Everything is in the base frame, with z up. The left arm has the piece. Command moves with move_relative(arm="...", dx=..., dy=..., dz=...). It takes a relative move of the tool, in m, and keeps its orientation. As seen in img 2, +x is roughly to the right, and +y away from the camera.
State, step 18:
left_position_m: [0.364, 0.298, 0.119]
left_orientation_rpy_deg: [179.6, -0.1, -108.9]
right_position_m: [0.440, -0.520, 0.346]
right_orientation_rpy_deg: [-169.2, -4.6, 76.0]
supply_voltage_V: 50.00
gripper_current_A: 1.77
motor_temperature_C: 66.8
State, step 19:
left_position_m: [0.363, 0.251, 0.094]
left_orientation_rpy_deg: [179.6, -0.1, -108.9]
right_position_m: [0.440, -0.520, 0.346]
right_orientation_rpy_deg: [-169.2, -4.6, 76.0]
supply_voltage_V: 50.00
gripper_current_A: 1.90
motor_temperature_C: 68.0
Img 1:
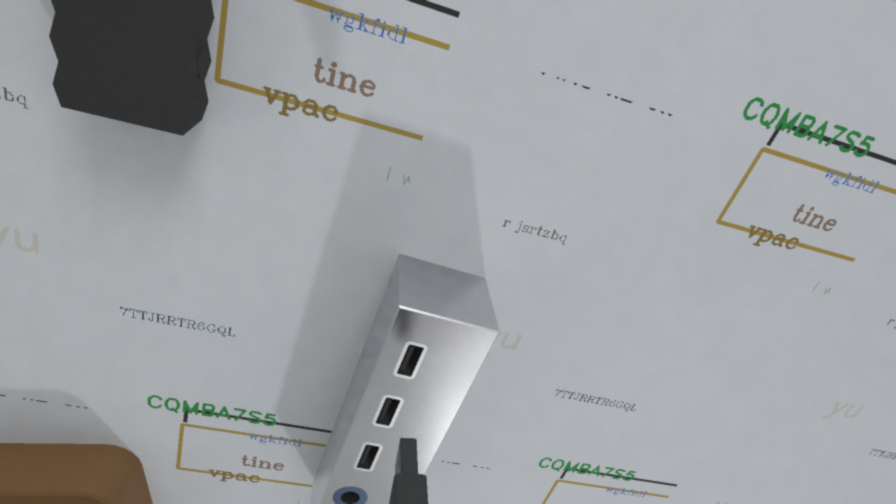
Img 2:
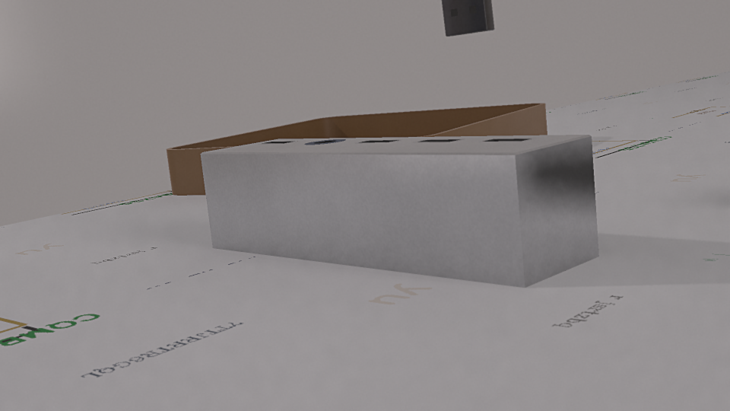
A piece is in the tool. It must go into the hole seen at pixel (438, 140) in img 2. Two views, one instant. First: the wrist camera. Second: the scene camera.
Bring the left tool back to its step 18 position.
move_relative(arm="left", dx=0.001, dy=0.047, dz=0.025)
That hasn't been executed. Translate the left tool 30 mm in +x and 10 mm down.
move_relative(arm="left", dx=0.030, dy=0.000, dz=-0.010)
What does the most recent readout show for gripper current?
1.90 A
